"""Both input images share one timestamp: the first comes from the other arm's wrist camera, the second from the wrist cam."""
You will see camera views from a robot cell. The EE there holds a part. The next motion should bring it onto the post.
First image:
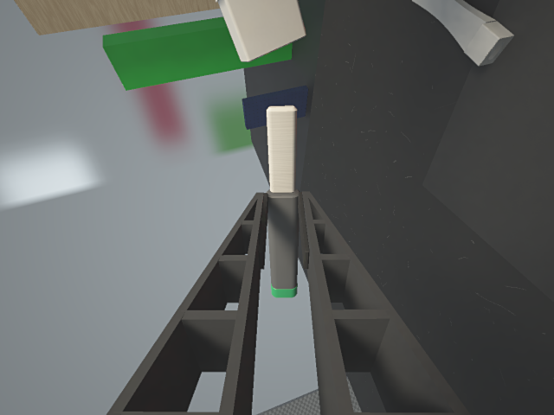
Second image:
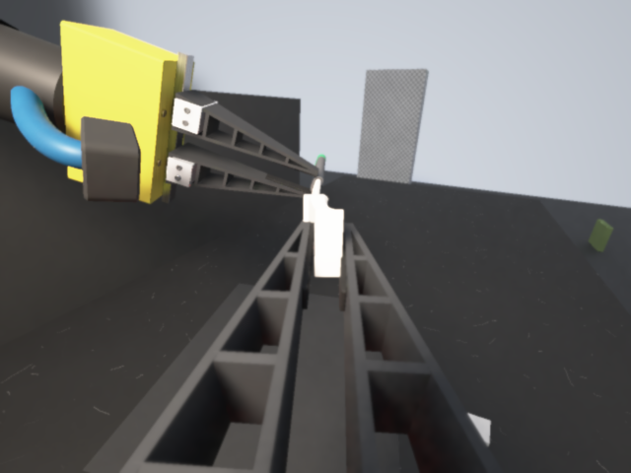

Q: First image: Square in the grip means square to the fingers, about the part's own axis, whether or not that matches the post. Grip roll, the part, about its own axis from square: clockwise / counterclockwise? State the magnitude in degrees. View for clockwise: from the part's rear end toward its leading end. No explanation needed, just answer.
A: counterclockwise, 0.9°
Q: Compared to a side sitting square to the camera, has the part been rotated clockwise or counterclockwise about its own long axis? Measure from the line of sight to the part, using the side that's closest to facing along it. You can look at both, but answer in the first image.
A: counterclockwise
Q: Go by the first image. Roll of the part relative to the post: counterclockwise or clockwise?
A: counterclockwise
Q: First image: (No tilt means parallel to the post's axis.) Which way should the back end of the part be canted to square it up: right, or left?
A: It should be canted right.
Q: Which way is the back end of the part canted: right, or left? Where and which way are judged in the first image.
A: It's canted left.
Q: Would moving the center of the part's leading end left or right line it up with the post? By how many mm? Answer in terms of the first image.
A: right, 2.7 mm
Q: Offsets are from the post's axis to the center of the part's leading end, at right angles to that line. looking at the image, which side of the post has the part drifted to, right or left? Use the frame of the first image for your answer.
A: left
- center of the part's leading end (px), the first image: [272, 49]
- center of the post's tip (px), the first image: [281, 106]
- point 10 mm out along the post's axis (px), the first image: [281, 75]
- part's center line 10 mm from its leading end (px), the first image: [260, 12]
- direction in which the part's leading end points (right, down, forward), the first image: [0.34, 0.77, 0.54]
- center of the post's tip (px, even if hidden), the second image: [314, 203]
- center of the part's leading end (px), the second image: [314, 211]
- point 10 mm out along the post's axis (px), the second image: [313, 209]
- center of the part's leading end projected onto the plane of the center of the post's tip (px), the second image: [315, 200]
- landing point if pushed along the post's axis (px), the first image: [274, 107]
